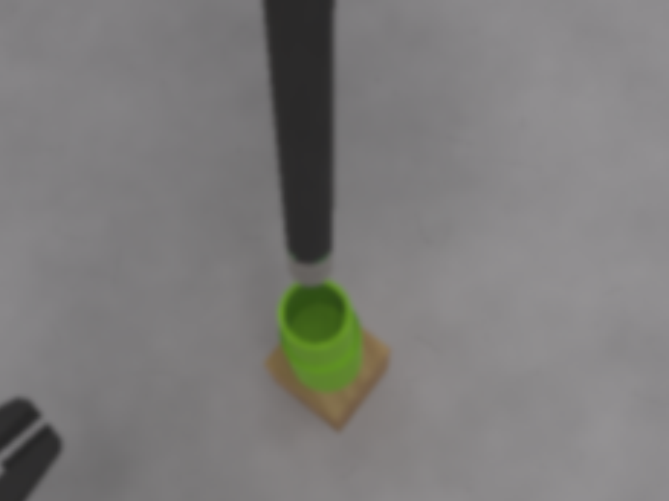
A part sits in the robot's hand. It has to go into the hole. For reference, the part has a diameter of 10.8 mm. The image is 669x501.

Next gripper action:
Tilt the part's back end 3° left and 10° down in the image, pivoting on its lower end. Move the part 7.7 mm down in the image. Then push it straight in.
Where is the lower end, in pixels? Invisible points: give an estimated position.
x=310, y=266
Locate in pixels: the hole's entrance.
x=314, y=312
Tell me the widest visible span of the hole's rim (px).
63
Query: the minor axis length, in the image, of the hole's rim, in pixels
62
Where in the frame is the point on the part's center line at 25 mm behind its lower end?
x=308, y=216
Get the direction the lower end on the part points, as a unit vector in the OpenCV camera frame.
[0.08, 0.49, 0.87]
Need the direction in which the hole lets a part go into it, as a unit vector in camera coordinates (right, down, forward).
[0.13, 0.33, 0.93]
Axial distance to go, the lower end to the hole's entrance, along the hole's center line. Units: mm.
Can't tell exactly from nearly end-on: probably 4 to 28 mm. A side view would settle it.
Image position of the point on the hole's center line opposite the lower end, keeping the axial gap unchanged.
x=311, y=298
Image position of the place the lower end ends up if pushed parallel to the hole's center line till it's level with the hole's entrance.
x=314, y=283
